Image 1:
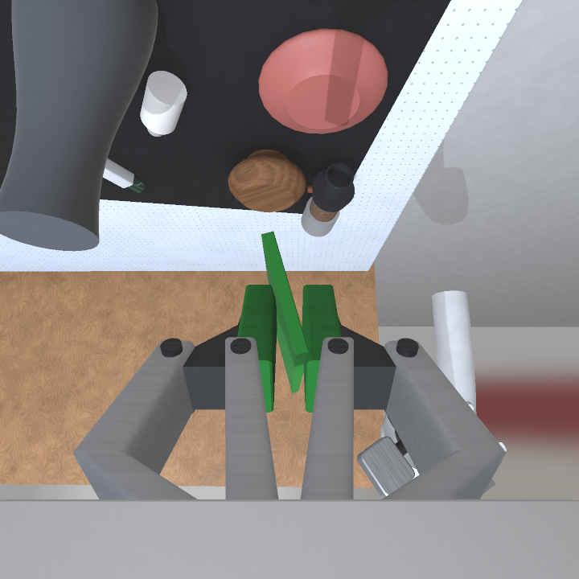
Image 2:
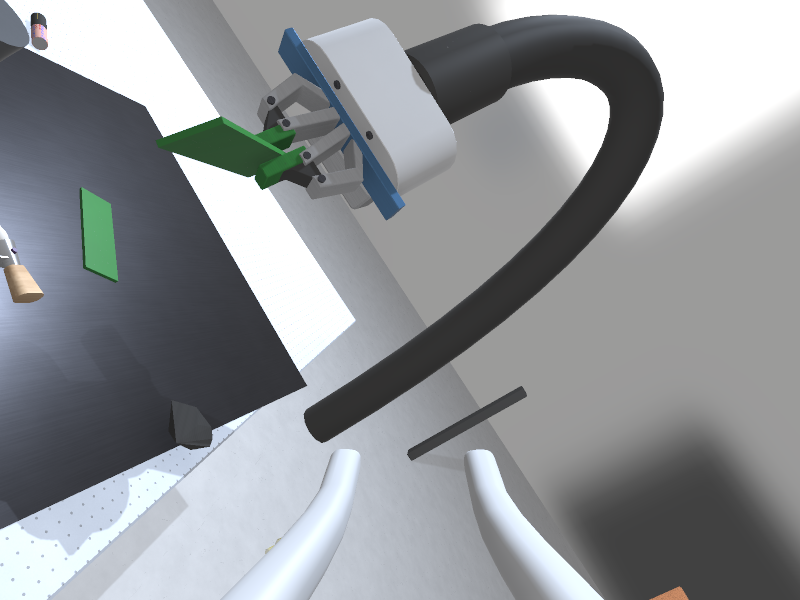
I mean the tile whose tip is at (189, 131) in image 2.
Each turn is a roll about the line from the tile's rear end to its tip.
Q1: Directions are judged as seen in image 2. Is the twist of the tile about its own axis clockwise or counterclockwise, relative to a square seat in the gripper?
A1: Clockwise

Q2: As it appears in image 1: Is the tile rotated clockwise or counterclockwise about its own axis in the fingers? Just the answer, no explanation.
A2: Counterclockwise

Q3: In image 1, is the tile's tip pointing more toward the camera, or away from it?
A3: Away

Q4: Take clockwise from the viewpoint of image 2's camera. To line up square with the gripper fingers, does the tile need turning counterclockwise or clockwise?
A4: Counterclockwise
